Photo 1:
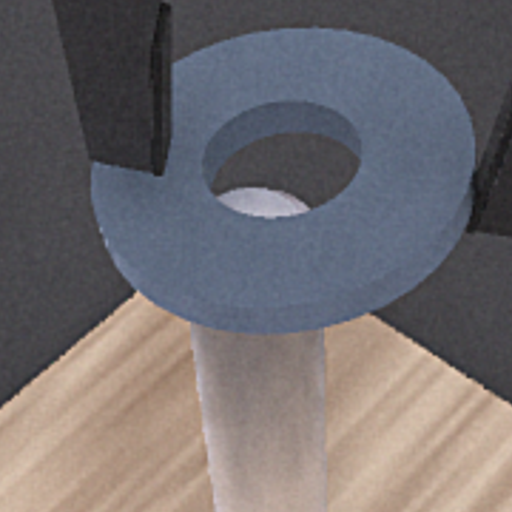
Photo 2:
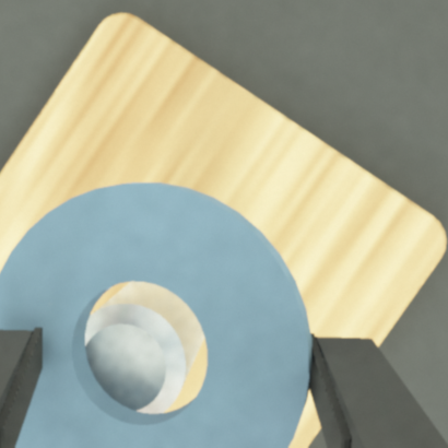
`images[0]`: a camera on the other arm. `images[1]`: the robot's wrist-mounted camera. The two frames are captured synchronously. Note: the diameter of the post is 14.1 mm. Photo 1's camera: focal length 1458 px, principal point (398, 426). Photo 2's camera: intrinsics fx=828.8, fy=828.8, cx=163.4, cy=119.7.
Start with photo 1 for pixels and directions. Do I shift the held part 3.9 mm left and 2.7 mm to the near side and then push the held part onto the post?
No. Tilt the held part's back end 6.5 deg right, pivoting on its leading end. Then make that move, and push it straight on.
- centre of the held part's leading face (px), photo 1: (288, 187)
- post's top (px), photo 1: (250, 226)
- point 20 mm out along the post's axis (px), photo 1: (238, 68)
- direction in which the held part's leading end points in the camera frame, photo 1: [0.08, 0.57, 0.82]
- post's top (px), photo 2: (122, 368)
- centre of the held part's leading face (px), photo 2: (148, 344)
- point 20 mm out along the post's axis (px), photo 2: (79, 424)
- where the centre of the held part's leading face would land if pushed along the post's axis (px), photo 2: (152, 340)
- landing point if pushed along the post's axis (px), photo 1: (288, 203)
